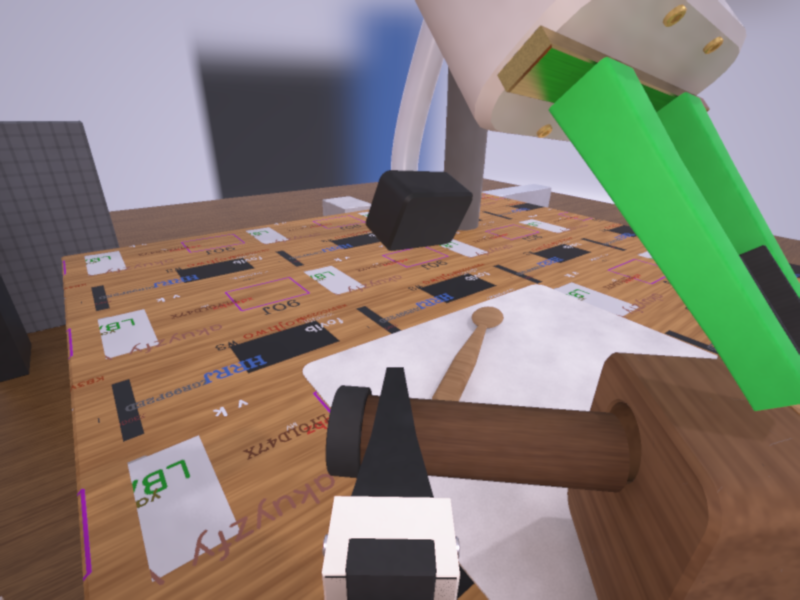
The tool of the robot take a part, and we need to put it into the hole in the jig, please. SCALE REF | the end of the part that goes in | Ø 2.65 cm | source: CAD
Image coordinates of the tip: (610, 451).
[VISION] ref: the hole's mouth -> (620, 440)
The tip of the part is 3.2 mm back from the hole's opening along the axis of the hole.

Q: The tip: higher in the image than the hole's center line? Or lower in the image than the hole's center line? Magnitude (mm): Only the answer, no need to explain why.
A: 3.9 mm lower
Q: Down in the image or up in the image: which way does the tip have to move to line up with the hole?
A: up
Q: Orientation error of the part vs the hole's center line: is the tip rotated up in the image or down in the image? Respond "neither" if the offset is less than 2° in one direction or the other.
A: neither
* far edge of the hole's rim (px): (603, 439)
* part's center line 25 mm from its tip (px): (539, 445)
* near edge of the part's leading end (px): (629, 453)
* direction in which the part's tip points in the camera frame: [1.00, 0.06, -0.07]
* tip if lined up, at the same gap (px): (610, 439)
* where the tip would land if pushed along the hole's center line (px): (620, 451)
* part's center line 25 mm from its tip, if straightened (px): (539, 445)
